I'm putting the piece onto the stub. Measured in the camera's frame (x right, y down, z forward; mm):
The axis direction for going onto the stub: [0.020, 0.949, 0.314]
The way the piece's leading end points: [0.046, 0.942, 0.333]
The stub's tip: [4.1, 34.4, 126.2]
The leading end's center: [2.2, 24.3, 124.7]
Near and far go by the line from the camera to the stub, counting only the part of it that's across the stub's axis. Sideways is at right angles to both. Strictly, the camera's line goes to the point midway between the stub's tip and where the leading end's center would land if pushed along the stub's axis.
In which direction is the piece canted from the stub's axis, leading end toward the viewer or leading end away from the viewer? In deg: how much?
1 degree away
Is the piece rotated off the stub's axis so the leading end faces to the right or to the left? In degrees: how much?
1 degree right
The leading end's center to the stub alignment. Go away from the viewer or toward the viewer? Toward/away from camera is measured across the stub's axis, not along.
toward
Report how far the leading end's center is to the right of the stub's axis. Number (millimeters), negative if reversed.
-1.7
